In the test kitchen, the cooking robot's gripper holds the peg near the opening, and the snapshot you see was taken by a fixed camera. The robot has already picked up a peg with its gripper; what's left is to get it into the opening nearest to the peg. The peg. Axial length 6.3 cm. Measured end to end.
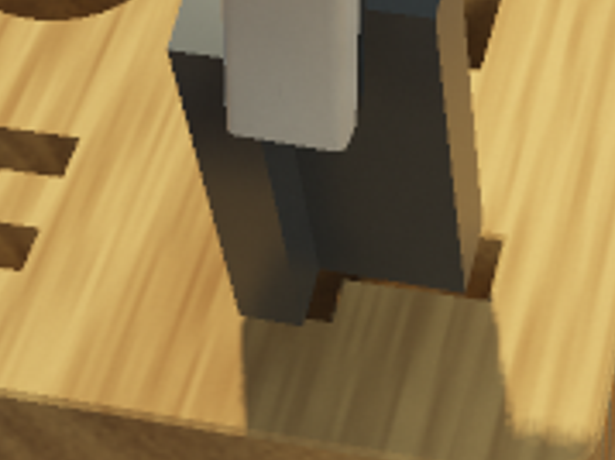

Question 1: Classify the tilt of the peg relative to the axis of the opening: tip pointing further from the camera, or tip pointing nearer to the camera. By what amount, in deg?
22° further
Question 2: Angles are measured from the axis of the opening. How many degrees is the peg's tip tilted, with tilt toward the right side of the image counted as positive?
5°
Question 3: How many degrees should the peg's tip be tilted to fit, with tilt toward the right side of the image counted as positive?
-5°
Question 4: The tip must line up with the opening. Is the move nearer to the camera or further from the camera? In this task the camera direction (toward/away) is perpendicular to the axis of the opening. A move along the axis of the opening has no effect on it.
Further
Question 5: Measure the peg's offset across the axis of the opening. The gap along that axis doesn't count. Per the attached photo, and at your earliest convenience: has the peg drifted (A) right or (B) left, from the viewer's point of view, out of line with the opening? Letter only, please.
B
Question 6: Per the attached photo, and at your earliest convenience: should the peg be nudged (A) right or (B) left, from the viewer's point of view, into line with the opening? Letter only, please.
A
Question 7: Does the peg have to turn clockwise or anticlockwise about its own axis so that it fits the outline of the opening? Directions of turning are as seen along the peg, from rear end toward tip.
Anticlockwise
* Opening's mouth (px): [384, 251]
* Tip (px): [368, 240]
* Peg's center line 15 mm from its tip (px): [358, 182]
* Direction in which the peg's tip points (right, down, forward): [0.21, 0.45, 0.87]
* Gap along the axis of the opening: 6.2 mm
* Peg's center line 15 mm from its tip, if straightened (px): [371, 146]
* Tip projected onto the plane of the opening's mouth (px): [367, 277]
